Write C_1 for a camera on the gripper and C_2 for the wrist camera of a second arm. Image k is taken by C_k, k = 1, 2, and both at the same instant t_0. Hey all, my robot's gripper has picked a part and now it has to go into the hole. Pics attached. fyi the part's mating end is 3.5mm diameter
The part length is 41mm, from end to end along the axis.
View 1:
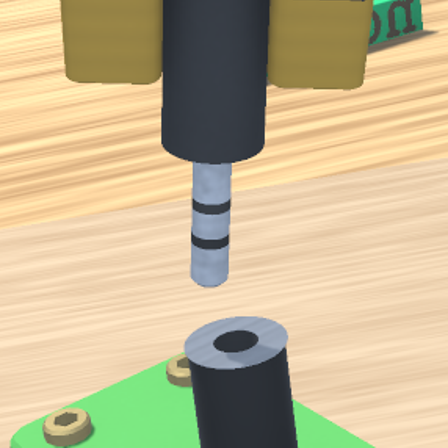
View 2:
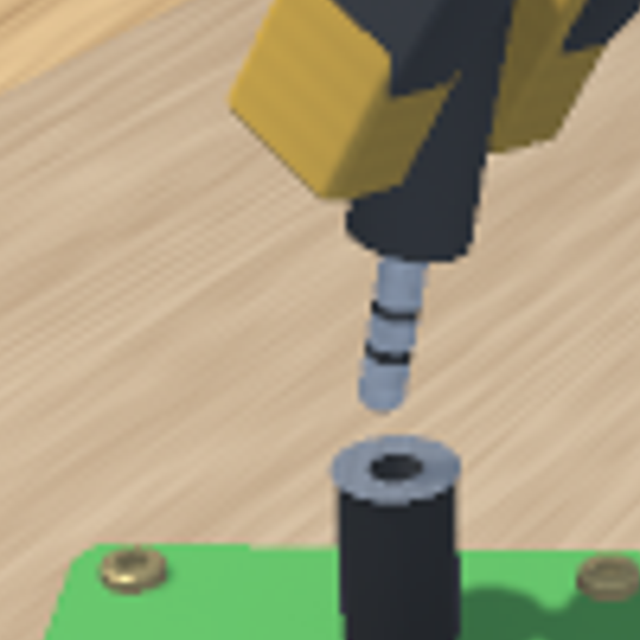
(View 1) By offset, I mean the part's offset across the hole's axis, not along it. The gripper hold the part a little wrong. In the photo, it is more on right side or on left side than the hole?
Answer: Left side

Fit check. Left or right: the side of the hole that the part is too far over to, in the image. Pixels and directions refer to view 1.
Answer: Left

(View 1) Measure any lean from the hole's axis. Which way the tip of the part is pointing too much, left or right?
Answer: It points too much to the left.

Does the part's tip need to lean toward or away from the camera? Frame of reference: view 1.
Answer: It needs to lean toward the camera.

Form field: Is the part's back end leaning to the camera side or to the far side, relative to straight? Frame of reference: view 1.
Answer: The back end leans 7° to the camera side.
